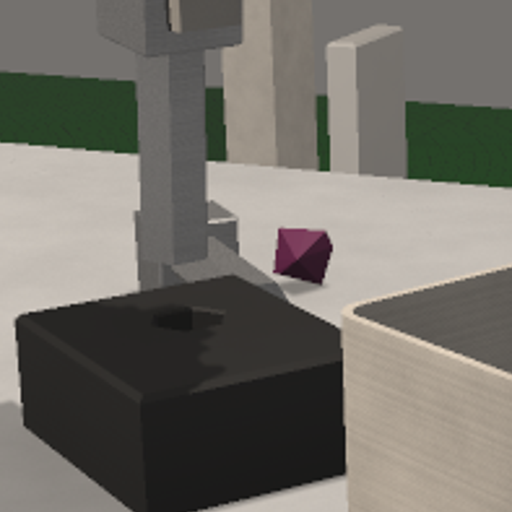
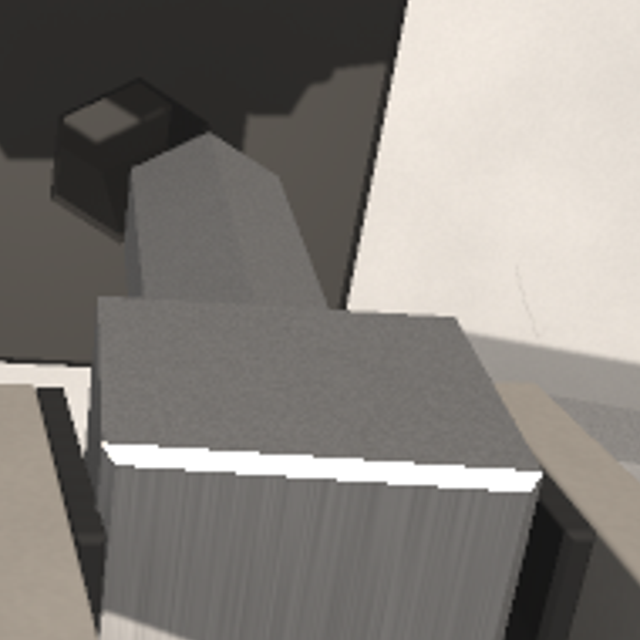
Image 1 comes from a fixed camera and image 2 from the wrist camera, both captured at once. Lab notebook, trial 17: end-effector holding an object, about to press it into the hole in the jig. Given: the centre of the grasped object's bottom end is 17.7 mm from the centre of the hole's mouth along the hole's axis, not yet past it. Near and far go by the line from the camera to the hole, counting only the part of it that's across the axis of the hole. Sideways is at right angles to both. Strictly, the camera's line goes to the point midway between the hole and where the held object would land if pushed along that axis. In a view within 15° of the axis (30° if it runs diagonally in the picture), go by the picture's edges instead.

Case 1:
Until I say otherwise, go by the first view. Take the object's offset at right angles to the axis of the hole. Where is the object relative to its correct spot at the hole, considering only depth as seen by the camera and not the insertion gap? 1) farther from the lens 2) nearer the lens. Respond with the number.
1

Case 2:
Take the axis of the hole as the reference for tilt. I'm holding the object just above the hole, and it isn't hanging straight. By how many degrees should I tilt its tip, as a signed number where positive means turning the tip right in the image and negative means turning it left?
2°

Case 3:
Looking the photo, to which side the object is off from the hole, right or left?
Left

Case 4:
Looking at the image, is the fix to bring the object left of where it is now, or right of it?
The fix is to bring it right.

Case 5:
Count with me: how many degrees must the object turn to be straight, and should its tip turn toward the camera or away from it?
4 degrees, toward the camera.

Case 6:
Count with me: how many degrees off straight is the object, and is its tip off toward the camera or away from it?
4 degrees, away from the camera.
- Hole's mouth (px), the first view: (188, 318)
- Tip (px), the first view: (175, 253)
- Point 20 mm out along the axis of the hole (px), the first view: (185, 250)
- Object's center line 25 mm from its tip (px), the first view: (173, 169)
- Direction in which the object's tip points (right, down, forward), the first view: [-0.02, 0.93, 0.38]
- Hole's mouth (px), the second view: (129, 162)
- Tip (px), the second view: (199, 212)
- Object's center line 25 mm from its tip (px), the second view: (216, 290)
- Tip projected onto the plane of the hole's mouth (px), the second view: (180, 167)
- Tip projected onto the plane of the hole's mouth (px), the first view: (179, 312)

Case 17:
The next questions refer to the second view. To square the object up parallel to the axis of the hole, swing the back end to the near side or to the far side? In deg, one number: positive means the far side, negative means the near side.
2
